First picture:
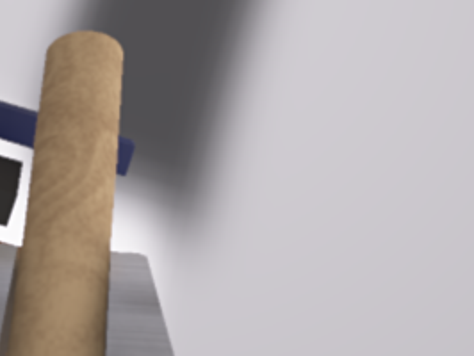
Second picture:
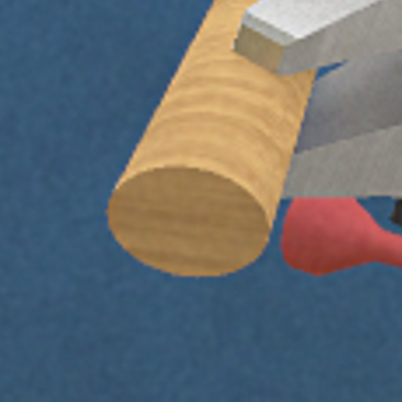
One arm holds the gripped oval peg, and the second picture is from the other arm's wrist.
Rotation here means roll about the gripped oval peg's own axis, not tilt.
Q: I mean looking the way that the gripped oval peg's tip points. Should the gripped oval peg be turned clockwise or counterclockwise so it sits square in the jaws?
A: Counterclockwise
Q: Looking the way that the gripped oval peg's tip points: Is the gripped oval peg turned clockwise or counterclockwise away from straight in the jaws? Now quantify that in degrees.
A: Clockwise, 12°
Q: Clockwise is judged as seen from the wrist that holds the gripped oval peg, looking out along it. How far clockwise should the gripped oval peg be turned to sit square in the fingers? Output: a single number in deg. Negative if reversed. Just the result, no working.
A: -12
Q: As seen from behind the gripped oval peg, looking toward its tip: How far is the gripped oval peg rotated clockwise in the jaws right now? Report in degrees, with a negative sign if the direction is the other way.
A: 12
